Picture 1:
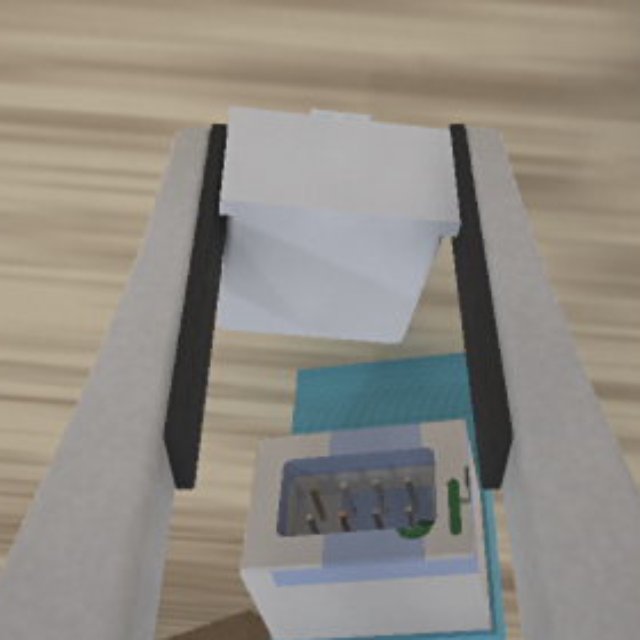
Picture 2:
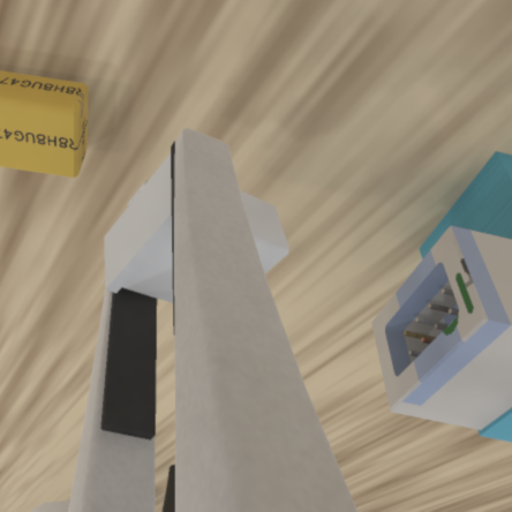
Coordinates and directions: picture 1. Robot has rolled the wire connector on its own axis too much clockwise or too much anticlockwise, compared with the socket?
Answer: anticlockwise

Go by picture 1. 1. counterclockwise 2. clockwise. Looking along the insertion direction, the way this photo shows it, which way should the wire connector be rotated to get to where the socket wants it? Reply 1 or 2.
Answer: 2

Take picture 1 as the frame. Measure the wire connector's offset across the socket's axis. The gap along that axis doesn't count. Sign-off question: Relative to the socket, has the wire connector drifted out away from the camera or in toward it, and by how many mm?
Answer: Out away from the camera, 3 mm

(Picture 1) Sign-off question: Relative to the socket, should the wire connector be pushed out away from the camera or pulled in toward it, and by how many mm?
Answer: In toward the camera, 3 mm

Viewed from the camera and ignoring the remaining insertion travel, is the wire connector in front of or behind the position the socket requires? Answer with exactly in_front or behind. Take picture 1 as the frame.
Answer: behind

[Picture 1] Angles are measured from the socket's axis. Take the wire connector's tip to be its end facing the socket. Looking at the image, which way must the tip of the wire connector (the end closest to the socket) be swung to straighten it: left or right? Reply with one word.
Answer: right

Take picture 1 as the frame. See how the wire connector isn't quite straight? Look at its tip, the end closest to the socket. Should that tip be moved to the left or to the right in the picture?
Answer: Right

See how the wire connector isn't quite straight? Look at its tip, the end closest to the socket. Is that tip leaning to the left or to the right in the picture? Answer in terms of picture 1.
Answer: Left

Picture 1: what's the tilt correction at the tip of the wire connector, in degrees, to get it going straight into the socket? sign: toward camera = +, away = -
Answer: +17°

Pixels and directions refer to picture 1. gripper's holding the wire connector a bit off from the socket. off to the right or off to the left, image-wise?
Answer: to the right

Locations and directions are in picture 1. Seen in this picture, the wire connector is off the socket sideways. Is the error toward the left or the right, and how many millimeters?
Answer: Toward the right, 2 mm
